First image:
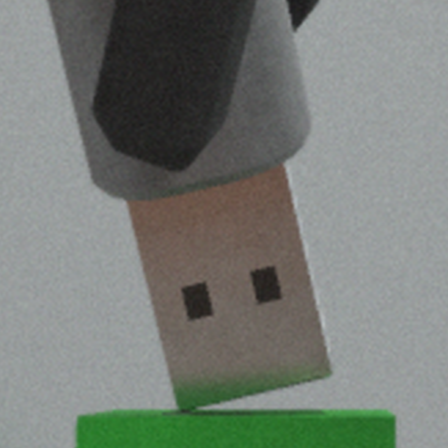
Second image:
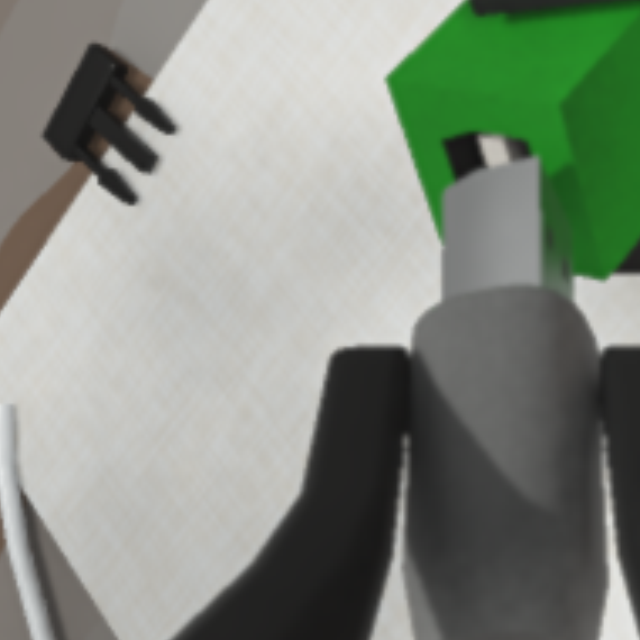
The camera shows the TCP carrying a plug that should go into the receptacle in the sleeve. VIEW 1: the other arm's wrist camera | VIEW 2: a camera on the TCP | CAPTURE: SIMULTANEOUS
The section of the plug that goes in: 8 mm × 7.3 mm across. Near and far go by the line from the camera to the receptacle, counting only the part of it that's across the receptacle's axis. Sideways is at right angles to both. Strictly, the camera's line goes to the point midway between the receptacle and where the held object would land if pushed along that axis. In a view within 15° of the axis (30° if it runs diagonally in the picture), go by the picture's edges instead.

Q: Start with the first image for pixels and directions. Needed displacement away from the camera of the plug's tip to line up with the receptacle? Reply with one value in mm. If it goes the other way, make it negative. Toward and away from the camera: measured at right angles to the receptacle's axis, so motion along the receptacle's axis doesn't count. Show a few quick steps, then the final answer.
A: The first image: tip at (255, 360), receptacle at (245, 412)
The second image: tip at (506, 201), receptacle at (495, 181)
Let g be the gap along the axis, d the offset away from the first image's camera, and s the offset to the right in the first image
s ≈ 0.5 mm
In the first image it looks 2.5 mm out along the axis: 1.0 g + 0.02 d = 2.5
In the second image it looks 1.5 mm across the axis (right is positive): -0.67 d - 0.75 s = 1.5
Solving: g = 2.6 mm, d = -2.8 mm
So: 2.8
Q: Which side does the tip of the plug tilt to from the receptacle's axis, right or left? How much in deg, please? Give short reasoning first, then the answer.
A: Tip at (255, 360)
10 mm back along its center line: (213, 184)
If it were straight, that would be at (259, 167)
The difference has a component of 43.9 px left
At about 18.6 px/mm, that's 43.9 / 18.6 = 2.4 mm
Its back end leans asin(2.4 / 10) = 14° that way, so its tip points right
So: Right, 14°
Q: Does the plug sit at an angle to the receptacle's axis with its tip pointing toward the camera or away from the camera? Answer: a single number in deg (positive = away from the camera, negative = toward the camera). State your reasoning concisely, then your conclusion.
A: If it were straight, the plug would be seen about 90° from end-on
It's seen about 62° from end-on
Its back end leans 90 - 62 = 28° toward the camera, so its tip points away from the camera
So: 28
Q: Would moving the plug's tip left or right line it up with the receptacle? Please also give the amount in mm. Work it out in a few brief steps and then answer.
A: Tip at (255, 360), receptacle at (245, 412)
Gap along the axis ≈ 2.6 mm
Pushed straight in, it lands at (254, 413)
Its miss has a component of 9.2 px right
Scale that way ≈ 18.8 px/mm
Offset = 9.2 / 18.8 = 0.5 mm
So: Left, 0.5 mm
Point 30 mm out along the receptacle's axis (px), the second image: (241, 467)
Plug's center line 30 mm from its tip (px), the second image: (506, 581)
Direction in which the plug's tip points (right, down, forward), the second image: [0.00, -0.80, 0.60]
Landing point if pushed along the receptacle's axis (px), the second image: (525, 179)
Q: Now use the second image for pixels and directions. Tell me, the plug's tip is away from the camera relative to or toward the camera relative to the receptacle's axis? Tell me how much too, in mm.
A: Toward, 2.4 mm
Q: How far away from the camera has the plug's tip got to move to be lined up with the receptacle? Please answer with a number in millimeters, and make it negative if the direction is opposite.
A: 2.4
